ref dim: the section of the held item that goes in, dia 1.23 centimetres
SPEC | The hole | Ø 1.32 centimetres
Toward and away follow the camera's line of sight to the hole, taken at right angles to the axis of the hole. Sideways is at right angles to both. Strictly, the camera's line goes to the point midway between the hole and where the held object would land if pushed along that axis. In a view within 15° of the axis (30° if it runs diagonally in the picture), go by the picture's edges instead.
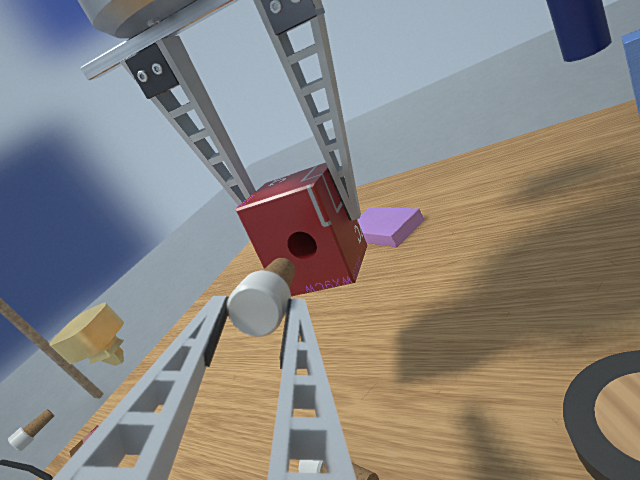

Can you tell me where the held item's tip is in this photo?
x=282, y=270
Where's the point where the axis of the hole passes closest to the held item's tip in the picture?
x=285, y=271
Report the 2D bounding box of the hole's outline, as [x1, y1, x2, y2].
[287, 231, 316, 259]
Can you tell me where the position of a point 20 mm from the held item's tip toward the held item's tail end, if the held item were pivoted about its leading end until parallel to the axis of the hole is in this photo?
x=263, y=299
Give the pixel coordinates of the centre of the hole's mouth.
x=302, y=245
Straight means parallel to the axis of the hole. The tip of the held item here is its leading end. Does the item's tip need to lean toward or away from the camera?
It needs to lean toward the camera.
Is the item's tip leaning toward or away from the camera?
It's leaning away from the camera.
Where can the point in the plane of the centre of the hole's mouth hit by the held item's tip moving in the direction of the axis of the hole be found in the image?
x=299, y=244
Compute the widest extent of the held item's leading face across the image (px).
26
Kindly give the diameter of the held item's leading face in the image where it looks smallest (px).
23
